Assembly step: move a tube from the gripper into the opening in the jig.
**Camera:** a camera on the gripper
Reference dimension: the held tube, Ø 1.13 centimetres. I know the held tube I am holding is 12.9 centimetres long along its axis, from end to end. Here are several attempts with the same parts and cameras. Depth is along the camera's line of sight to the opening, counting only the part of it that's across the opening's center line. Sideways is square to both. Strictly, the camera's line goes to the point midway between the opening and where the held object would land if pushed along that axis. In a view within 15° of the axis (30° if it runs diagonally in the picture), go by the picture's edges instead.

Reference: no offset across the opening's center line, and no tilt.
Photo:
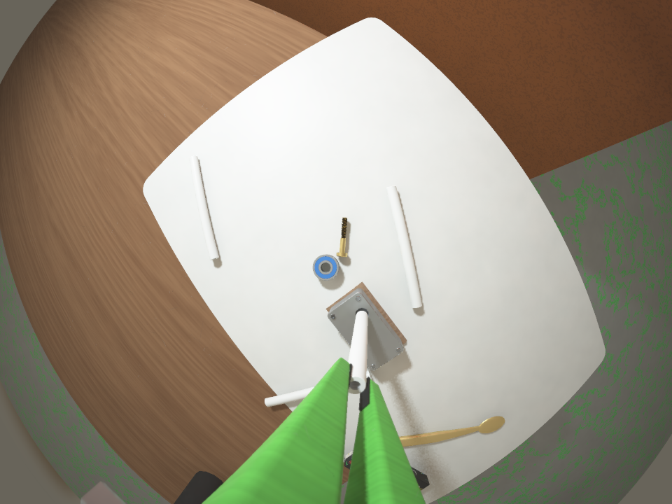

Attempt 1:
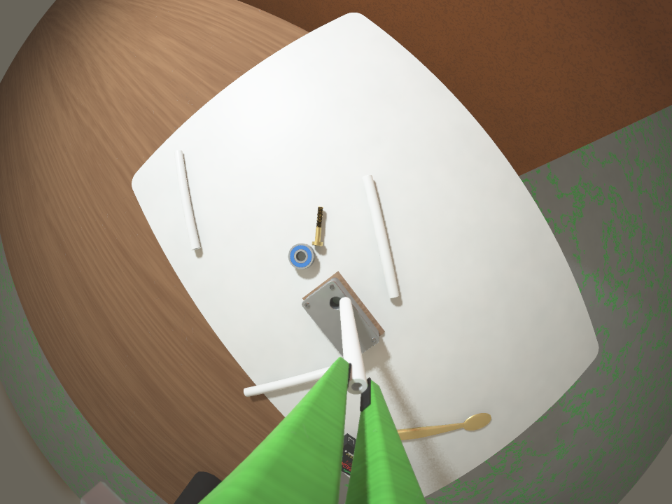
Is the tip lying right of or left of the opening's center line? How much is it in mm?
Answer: Right, 10 mm

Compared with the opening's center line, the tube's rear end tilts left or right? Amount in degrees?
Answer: Right, 7 deg

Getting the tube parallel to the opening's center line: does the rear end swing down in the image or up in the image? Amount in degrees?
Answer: Up, 6 deg
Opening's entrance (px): (336, 303)
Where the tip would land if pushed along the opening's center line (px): (345, 301)
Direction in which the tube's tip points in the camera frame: [-0.01, -0.16, 0.99]

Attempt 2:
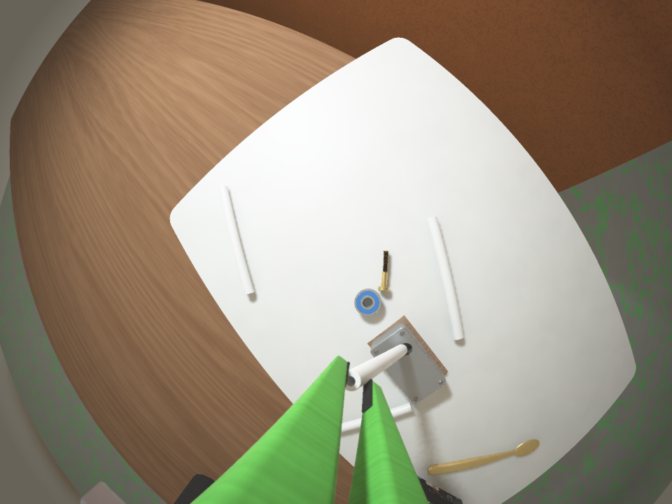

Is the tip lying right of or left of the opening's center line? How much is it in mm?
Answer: Left, 4 mm

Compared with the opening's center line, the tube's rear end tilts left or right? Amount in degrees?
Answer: Left, 12 deg

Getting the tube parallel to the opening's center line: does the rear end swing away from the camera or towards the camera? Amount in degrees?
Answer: Away, 14 deg
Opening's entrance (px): (405, 349)
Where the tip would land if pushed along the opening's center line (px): (401, 348)
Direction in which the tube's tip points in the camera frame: [0.42, 0.21, 0.88]

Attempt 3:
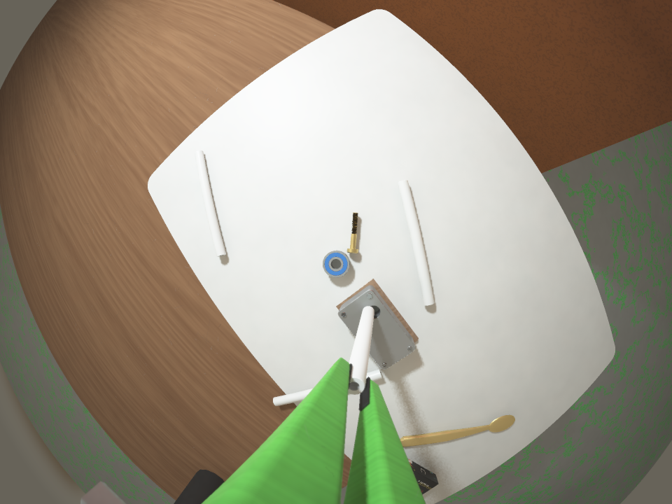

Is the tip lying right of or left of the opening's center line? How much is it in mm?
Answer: Left, 5 mm

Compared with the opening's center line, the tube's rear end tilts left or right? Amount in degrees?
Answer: Left, 2 deg

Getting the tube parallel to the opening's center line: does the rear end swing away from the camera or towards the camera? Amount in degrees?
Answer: Towards, 1 deg
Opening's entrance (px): (373, 312)
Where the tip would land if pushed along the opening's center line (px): (368, 311)
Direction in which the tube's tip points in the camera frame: [0.17, -0.09, 0.98]

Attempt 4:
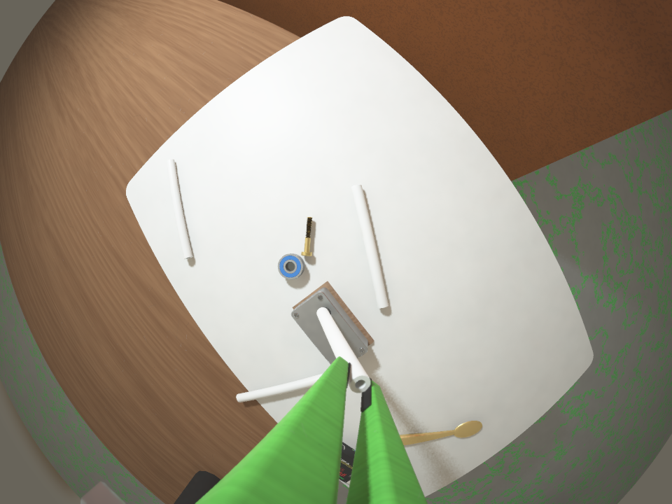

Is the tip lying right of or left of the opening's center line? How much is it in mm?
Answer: Left, 2 mm

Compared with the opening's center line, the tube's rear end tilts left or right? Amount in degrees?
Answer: Right, 16 deg
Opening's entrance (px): (324, 313)
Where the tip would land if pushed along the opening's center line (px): (324, 310)
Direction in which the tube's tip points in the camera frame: [-0.19, -0.07, 0.98]

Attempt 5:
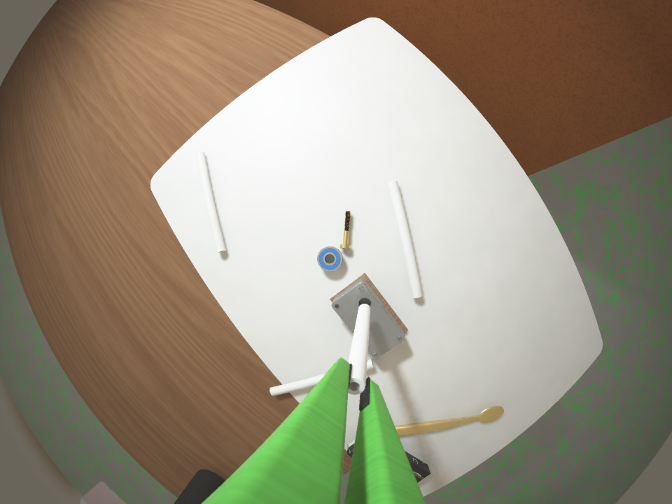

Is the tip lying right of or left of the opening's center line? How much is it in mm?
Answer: 0 mm

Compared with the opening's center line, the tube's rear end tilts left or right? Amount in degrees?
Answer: Left, 1 deg

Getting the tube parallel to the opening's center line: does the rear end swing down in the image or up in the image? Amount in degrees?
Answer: Up, 3 deg
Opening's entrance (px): (364, 303)
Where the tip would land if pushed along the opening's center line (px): (364, 304)
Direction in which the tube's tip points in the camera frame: [0.14, -0.11, 0.98]

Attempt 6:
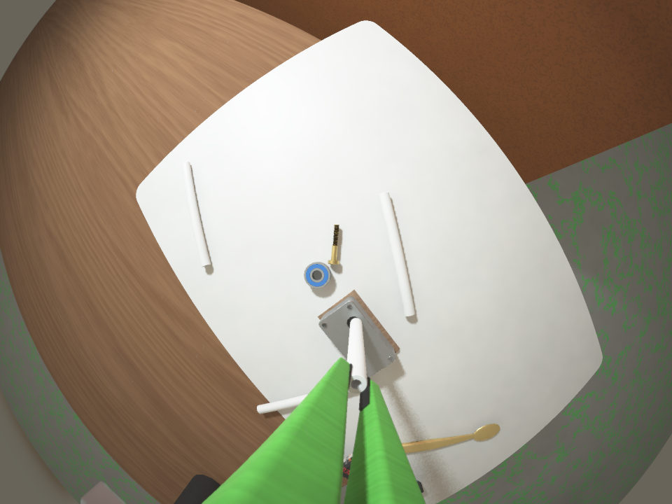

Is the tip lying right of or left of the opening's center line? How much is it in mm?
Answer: Right, 2 mm

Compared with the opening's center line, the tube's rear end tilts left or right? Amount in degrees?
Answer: Right, 2 deg

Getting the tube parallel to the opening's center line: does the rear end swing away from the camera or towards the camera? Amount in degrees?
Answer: Away, 3 deg
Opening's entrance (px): (353, 323)
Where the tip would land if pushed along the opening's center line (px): (356, 323)
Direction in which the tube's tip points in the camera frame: [0.07, 0.01, 1.00]

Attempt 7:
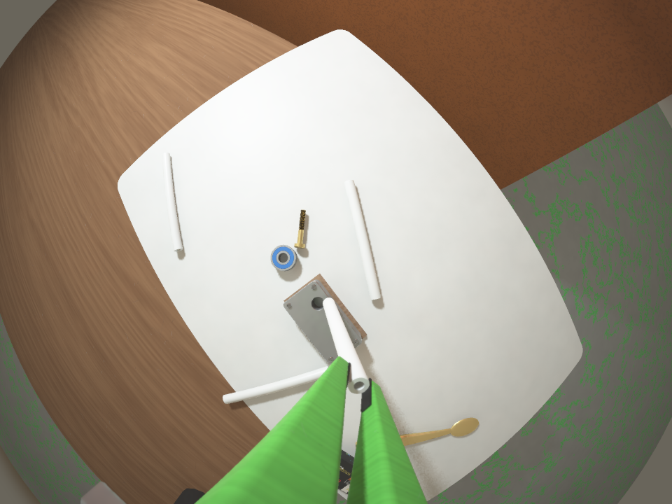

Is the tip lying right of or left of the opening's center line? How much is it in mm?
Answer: Right, 11 mm

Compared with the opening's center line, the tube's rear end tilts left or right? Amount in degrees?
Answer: Right, 10 deg

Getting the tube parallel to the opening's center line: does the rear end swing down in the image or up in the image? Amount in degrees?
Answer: Up, 11 deg
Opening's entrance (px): (317, 303)
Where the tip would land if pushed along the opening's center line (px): (329, 302)
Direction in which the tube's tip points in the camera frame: [-0.14, -0.15, 0.98]
